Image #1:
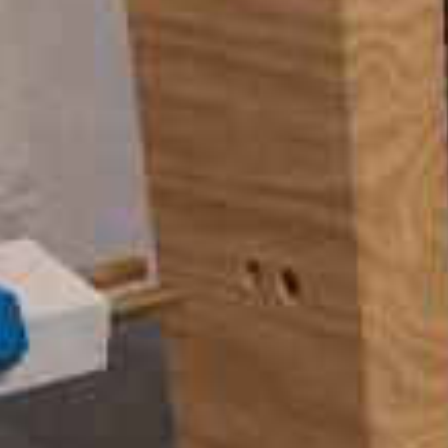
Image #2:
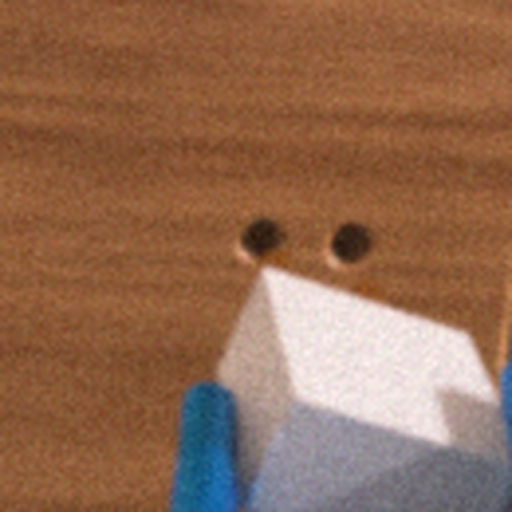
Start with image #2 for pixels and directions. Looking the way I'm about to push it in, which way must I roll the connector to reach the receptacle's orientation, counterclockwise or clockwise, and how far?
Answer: Counterclockwise, 17°.
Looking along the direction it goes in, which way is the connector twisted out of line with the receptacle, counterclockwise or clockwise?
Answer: It's twisted 17° clockwise out of line.
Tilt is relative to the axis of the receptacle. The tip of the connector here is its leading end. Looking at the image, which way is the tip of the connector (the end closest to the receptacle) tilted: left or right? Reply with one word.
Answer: left
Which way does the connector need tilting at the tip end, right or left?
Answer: Right
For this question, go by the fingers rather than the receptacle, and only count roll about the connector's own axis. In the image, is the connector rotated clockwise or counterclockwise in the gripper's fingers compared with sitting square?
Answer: clockwise
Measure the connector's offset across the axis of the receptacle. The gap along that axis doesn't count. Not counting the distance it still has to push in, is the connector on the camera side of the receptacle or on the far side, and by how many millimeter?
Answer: On the camera side, 3 mm.
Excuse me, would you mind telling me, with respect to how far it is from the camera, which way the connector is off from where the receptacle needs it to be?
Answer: Too near the camera
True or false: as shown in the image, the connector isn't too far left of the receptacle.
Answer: True
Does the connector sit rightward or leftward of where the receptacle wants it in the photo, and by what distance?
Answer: Rightward, 1 mm
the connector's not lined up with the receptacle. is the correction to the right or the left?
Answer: to the left
